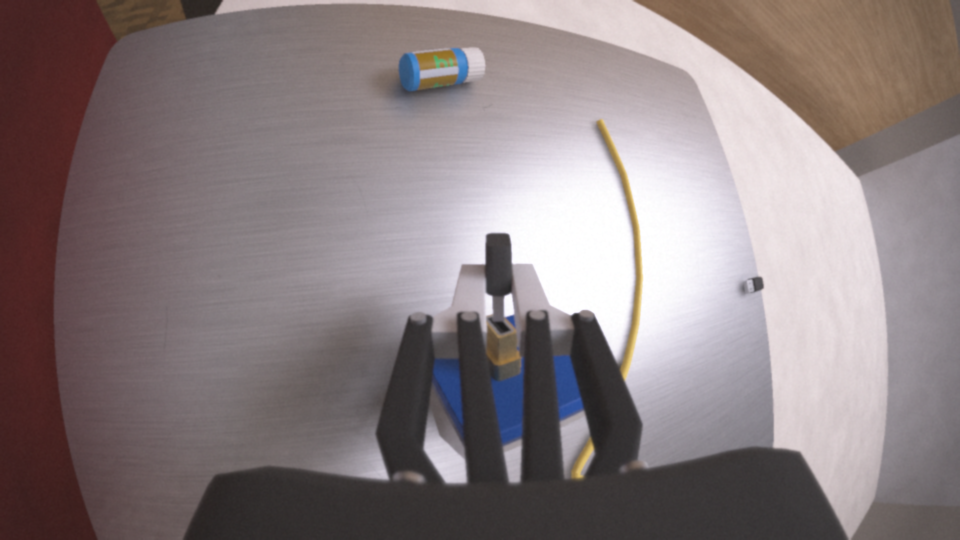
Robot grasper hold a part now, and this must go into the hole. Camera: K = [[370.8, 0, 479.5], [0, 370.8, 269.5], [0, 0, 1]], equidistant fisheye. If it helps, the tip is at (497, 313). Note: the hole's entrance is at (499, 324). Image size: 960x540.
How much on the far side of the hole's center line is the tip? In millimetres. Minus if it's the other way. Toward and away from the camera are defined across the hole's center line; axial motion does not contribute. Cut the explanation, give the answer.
-3.0

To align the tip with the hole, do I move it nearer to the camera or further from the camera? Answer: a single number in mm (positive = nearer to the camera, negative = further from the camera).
-3.0

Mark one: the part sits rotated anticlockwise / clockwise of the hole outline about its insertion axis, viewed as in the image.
clockwise

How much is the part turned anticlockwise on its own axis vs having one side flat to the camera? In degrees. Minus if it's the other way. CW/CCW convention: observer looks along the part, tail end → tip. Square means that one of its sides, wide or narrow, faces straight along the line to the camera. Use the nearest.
+3
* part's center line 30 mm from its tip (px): (498, 244)
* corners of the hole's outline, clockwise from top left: (487, 318), (497, 315), (511, 330), (500, 334)
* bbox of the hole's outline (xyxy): [487, 315, 511, 334]
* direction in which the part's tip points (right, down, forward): [0.02, 0.89, 0.46]

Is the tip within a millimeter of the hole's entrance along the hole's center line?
no
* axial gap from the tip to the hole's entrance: 7.9 mm
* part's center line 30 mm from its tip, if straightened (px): (498, 244)
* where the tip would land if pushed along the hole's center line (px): (497, 328)
